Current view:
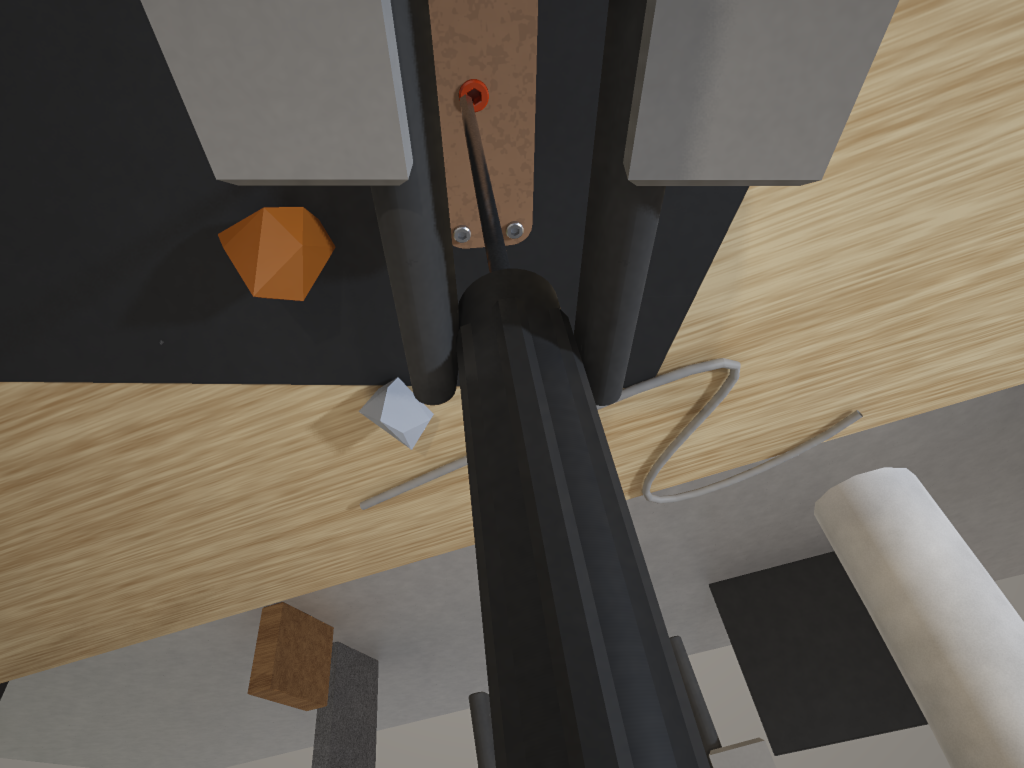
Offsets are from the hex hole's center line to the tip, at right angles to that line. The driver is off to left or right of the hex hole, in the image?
Left
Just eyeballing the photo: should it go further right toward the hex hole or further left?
It should go further right.
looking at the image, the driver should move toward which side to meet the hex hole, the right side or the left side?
the right side
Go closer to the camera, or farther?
Farther.
